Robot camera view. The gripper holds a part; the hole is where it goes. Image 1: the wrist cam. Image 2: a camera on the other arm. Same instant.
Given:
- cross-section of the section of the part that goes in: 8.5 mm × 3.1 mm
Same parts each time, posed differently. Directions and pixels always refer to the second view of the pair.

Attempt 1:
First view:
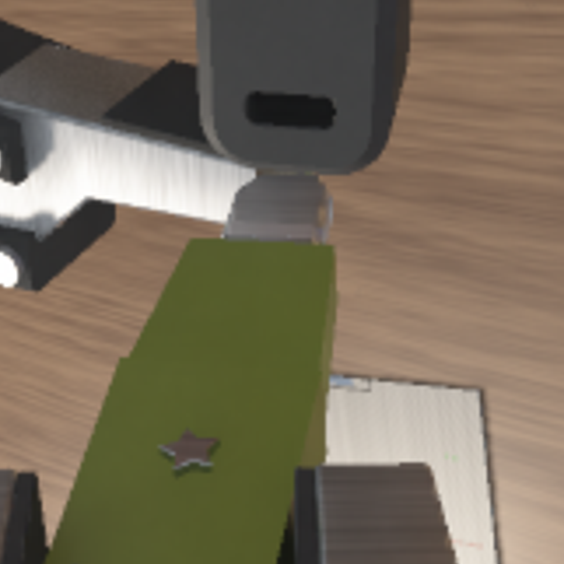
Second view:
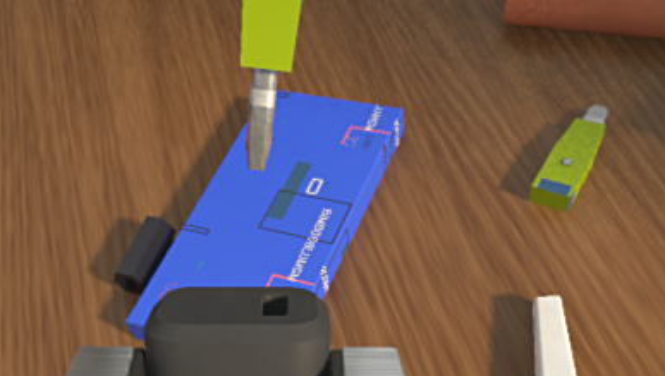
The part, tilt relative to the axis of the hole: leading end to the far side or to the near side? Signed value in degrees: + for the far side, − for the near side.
0.3
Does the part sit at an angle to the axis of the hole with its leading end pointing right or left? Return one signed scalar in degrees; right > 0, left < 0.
-6.1
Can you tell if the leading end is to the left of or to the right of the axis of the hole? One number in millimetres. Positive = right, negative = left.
-2.4
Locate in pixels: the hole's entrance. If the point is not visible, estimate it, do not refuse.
x=274, y=304

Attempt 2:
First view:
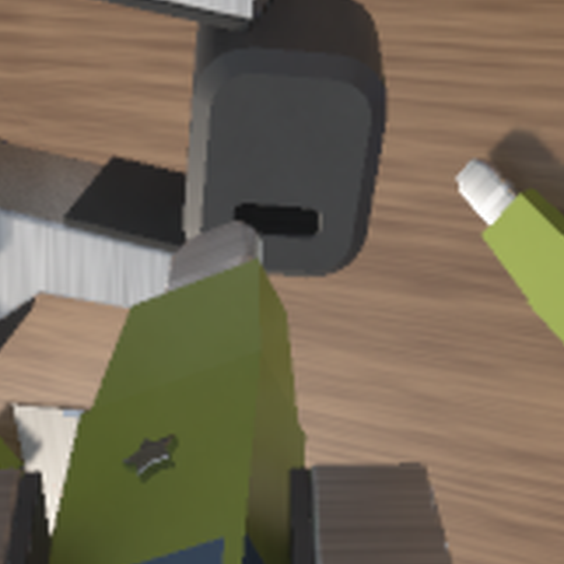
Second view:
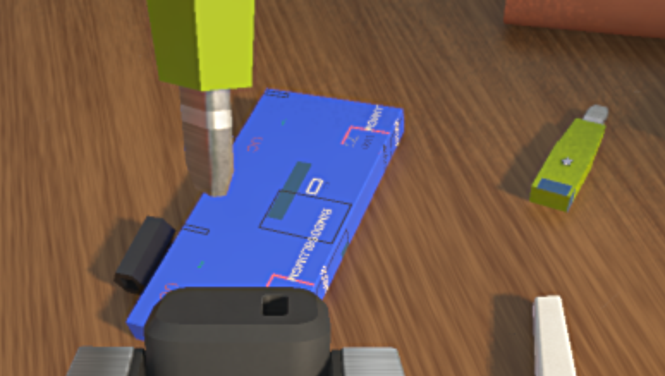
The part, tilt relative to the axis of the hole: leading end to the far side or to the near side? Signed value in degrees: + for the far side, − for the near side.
3.3
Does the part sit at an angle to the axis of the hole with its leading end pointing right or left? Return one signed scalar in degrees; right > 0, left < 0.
1.5
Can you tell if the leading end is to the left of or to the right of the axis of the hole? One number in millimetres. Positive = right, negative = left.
-7.8
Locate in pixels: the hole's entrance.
x=274, y=304

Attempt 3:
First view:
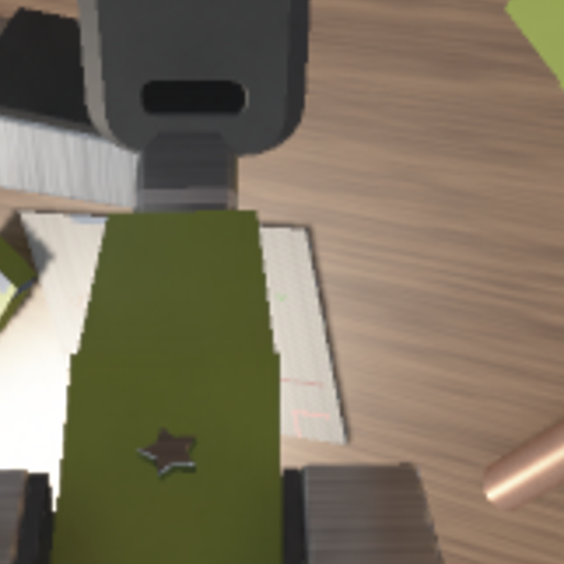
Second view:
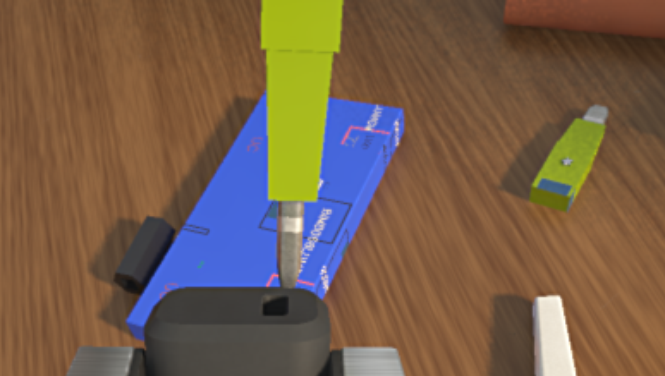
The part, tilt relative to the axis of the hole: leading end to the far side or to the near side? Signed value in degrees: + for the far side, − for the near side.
0.1
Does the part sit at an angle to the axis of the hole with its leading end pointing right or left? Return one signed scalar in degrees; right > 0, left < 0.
-2.0
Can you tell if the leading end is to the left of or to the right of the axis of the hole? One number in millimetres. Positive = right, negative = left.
1.7
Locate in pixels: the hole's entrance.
x=274, y=304

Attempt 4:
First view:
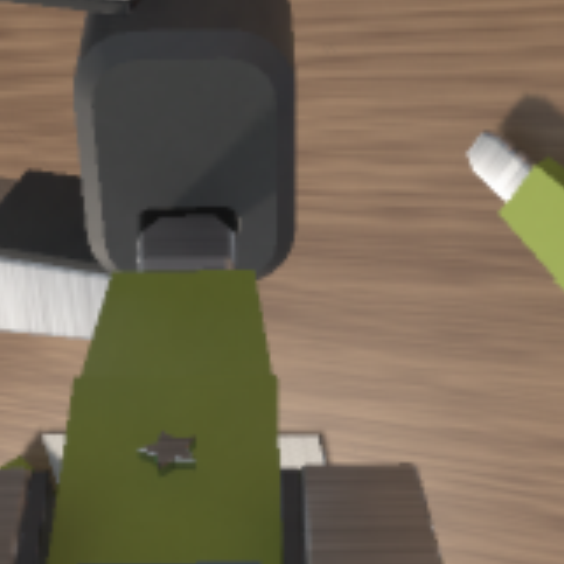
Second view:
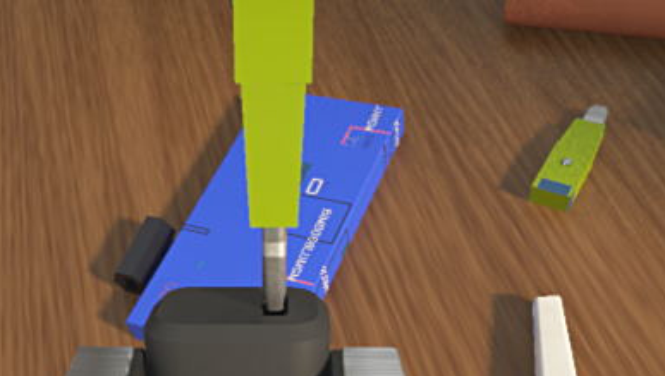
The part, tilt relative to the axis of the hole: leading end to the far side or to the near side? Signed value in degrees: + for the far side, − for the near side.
0.0
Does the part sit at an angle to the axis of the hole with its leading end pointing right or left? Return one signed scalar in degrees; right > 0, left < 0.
0.0
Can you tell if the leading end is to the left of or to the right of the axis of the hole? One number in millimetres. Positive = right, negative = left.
0.0
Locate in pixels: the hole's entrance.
x=274, y=304

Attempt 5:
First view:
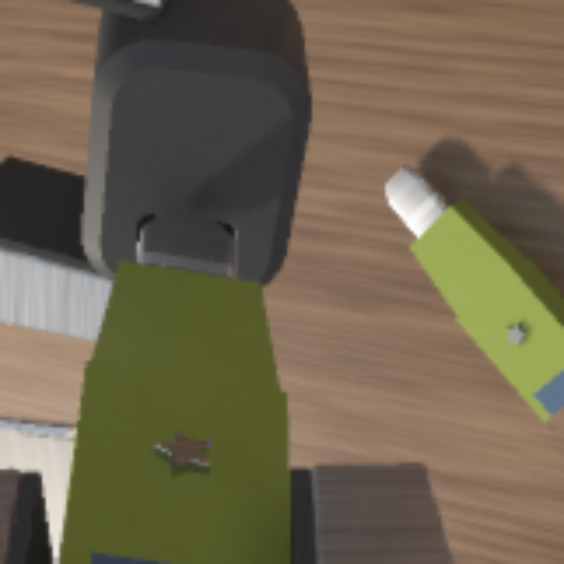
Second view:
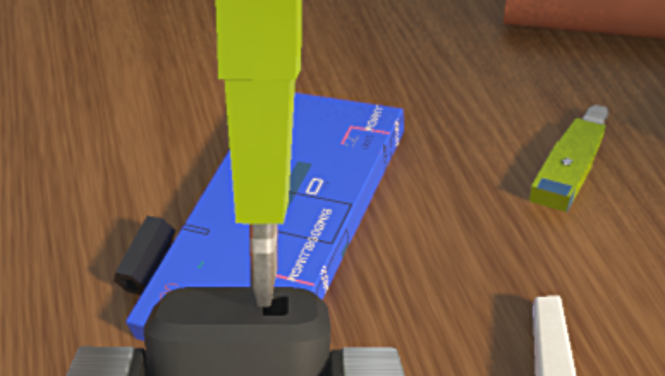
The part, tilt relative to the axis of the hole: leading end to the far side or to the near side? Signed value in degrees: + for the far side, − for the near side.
1.6
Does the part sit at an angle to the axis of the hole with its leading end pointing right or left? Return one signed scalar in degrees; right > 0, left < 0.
-0.1
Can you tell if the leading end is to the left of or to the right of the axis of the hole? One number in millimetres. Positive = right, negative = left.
-1.4
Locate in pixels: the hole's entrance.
x=274, y=304

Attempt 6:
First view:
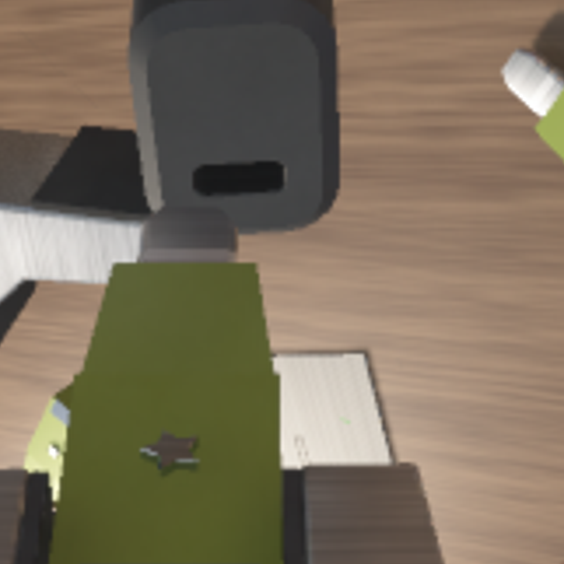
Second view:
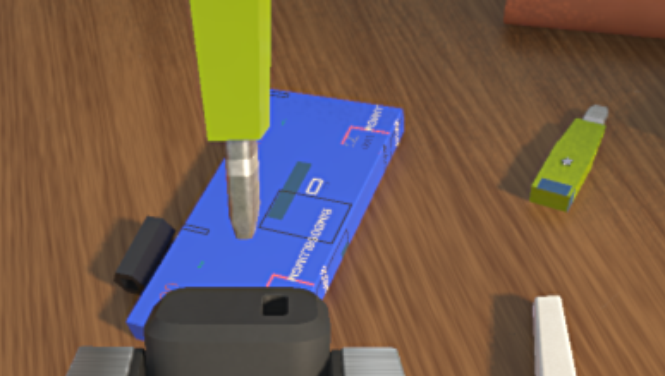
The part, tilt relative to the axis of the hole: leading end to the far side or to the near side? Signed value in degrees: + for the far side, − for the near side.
0.2
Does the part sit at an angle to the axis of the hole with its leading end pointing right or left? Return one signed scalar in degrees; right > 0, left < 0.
2.1
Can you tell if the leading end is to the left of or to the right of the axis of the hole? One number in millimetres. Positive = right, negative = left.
-3.6
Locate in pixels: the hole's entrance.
x=274, y=304
